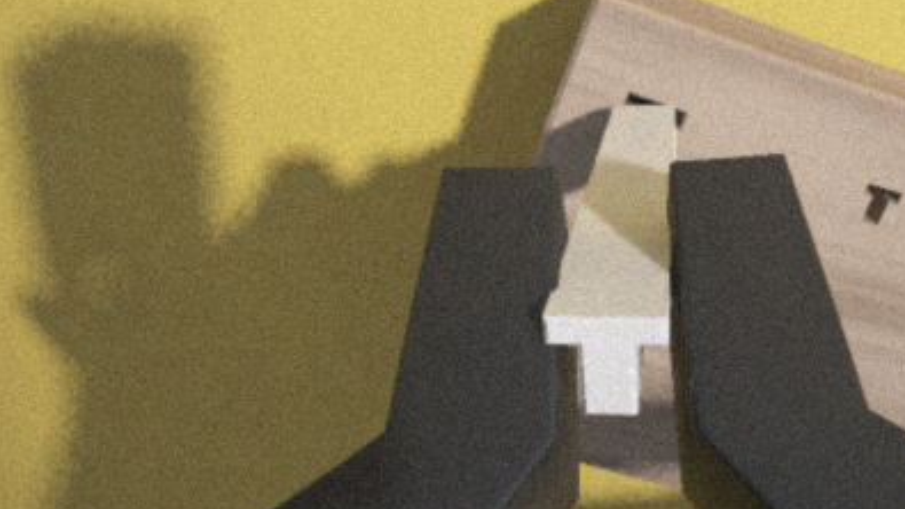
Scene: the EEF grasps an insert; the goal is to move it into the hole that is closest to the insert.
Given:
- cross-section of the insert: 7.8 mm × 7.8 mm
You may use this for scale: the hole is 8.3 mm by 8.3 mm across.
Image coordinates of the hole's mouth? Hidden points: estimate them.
[646, 130]
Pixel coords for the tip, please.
[645, 133]
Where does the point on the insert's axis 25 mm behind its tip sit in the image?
[634, 202]
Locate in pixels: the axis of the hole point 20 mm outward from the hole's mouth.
[646, 187]
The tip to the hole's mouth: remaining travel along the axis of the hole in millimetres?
3.2 mm
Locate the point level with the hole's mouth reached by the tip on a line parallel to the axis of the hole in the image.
[645, 126]
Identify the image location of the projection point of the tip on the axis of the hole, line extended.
[646, 138]
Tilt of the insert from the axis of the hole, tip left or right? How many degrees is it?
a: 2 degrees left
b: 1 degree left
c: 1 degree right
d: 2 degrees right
d
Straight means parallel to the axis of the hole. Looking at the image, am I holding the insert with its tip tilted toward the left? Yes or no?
No
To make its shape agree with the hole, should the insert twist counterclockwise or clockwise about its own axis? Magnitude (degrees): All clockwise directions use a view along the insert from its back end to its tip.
Clockwise, 23 degrees
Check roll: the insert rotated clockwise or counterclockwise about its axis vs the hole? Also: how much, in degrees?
Counterclockwise, 23 degrees
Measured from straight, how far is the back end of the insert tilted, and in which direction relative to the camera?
2°, toward the camera
